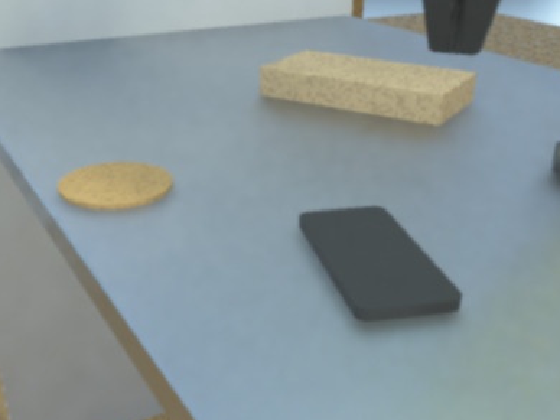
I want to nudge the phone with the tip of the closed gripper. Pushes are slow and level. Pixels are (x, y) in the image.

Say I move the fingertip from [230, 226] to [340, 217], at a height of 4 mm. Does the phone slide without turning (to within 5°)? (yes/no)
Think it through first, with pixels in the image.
In the image, it goes mostly right.
The center of mass is at [371, 256].
The push's line passes above the center of mass.
Pushing right, above the center of mass, turns it clockwise.
Answer: no
